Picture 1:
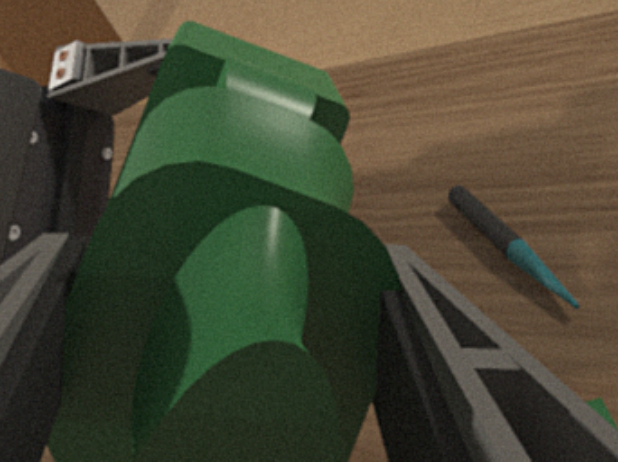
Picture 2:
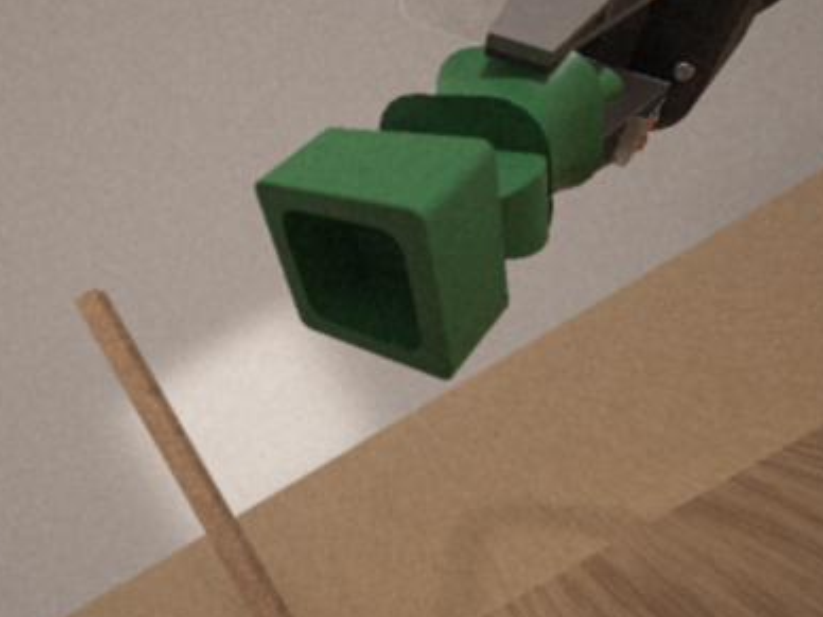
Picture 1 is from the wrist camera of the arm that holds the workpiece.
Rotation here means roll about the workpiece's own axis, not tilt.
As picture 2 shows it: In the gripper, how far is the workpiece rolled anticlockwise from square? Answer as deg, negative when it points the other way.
18.6
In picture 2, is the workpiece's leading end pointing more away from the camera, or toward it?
Toward
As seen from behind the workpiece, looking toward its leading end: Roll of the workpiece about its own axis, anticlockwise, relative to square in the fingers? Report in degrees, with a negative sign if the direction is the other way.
-18.6
